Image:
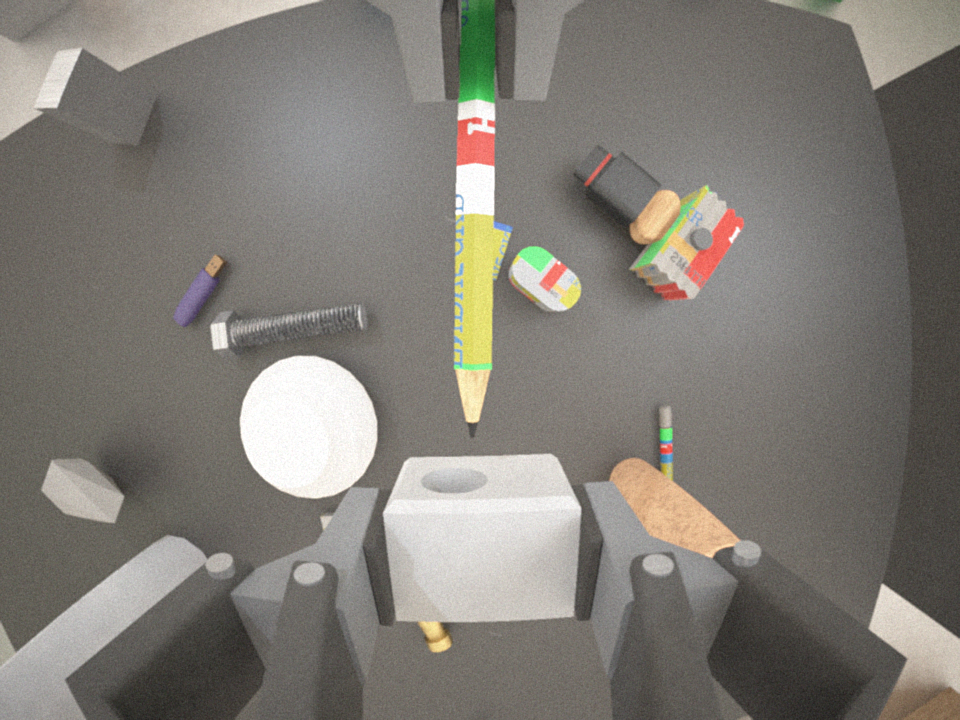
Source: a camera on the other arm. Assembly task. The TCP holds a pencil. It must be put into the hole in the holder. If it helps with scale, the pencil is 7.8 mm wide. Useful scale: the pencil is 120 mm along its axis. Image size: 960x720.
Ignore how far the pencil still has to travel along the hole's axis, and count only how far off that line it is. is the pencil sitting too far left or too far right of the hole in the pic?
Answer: too far right
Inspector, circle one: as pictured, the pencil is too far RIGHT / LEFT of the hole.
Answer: Right
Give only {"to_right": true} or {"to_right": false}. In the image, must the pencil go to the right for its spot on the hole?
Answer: {"to_right": false}
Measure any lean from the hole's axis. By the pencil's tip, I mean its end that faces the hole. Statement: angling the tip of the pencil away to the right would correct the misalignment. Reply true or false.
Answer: true
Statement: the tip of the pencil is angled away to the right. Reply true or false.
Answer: false
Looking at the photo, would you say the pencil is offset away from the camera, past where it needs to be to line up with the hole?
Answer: Yes
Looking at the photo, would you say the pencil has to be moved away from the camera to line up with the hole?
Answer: No
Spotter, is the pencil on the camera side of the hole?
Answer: No
